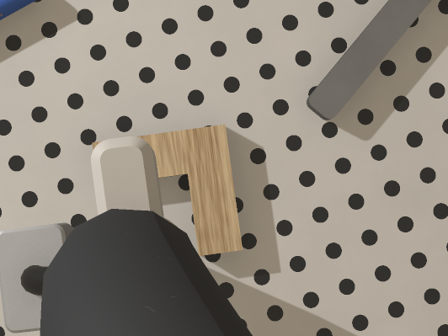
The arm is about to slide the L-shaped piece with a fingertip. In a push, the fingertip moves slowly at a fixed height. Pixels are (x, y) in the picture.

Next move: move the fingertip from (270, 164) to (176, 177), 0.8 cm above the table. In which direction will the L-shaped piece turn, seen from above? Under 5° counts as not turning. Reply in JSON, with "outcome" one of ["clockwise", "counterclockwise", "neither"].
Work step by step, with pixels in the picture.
In the picture, it goes mostly left.
The center of mass is at (182, 176).
The push's line passes through the center of mass.
Pushing left, through the center of mass, slides it with almost no turn.
Answer: {"outcome": "neither"}
